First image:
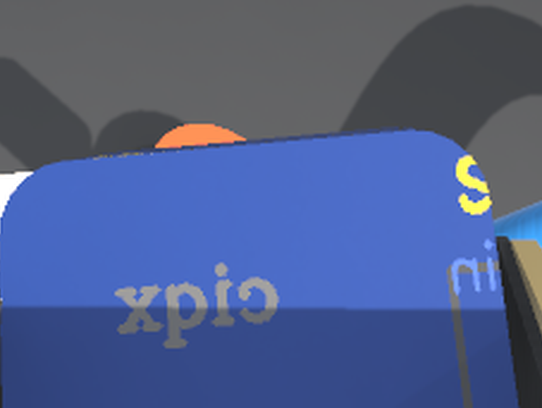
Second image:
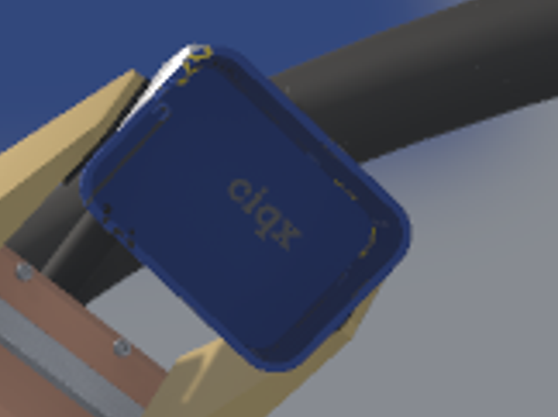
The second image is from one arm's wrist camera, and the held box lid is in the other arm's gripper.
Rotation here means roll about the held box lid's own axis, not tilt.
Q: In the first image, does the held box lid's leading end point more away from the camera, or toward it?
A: away

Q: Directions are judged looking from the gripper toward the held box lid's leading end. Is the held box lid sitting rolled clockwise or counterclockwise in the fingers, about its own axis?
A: counterclockwise

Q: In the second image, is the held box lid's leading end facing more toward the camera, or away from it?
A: toward

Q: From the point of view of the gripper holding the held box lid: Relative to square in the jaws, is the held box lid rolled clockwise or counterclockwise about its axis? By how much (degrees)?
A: counterclockwise, 6°
